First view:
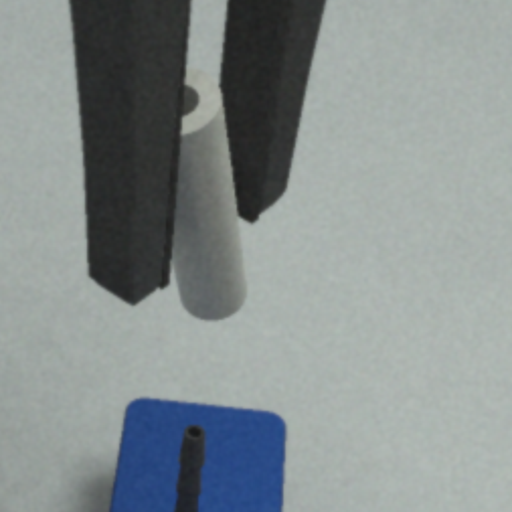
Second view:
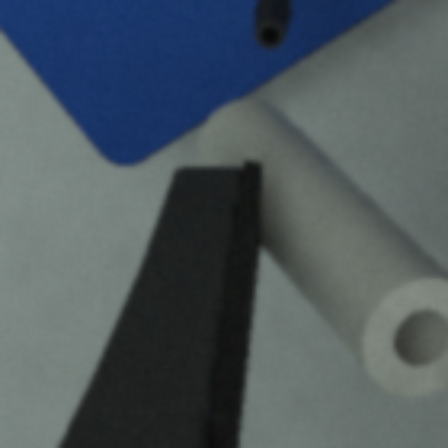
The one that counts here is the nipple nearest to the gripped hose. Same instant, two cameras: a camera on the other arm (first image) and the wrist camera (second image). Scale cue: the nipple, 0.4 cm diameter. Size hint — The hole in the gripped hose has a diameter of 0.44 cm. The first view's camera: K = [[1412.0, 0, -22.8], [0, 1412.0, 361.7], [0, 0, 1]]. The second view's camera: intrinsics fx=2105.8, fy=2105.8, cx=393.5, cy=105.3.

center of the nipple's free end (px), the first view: (194, 432)
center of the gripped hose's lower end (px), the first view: (213, 292)
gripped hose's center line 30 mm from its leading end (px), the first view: (191, 166)
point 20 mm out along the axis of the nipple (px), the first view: (204, 334)
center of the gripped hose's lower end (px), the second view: (244, 146)
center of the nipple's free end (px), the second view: (270, 35)
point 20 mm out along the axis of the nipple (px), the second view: (260, 114)
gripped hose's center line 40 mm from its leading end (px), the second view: (408, 322)
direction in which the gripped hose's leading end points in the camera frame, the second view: [-0.36, -0.30, 0.88]
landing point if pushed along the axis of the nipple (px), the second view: (260, 35)
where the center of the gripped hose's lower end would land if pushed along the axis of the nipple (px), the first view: (198, 428)

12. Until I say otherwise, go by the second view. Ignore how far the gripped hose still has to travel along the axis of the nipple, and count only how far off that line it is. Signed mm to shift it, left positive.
-1.0 mm

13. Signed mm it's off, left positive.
1.0 mm

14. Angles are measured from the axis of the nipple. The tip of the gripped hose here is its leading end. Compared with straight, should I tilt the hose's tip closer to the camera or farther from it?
Closer to the camera.

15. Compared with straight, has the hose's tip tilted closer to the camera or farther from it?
Farther from the camera.

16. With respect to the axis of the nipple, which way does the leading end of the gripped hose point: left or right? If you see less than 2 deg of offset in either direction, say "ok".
left

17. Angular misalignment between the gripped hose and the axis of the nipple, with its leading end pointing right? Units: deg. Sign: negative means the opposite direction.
-20

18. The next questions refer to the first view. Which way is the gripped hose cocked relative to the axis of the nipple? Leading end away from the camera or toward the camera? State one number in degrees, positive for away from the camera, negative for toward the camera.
20
